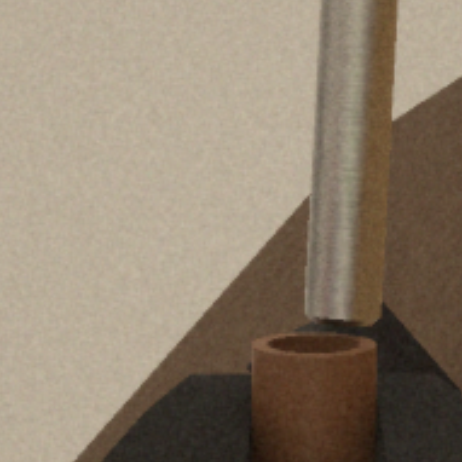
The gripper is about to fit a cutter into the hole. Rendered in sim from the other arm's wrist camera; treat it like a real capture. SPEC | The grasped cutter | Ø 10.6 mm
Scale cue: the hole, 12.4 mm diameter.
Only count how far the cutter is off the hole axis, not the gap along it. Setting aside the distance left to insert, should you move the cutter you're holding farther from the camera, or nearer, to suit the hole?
Nearer

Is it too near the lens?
No

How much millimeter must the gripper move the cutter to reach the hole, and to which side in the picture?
3.8 mm to the left

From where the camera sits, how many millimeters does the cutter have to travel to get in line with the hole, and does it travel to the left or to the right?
3.8 mm, to the left

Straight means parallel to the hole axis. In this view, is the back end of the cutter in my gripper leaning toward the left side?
No

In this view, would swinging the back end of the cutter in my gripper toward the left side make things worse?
No
